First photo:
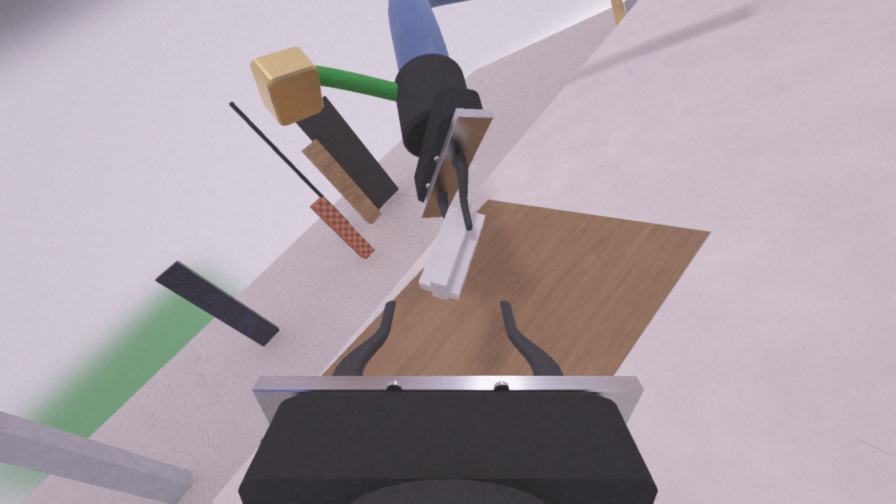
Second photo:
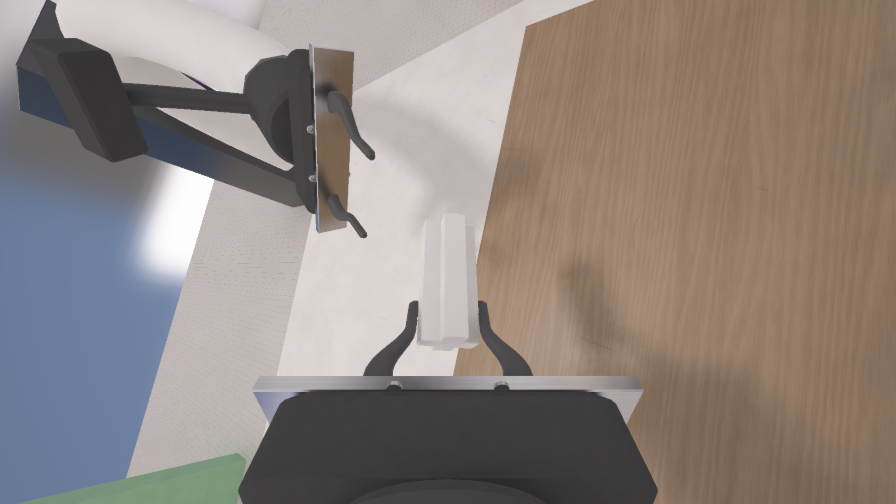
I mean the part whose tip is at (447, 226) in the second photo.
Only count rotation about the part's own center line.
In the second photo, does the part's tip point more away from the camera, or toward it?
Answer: Away
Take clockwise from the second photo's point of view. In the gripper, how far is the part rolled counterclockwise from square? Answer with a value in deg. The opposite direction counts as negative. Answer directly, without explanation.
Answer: -15.7
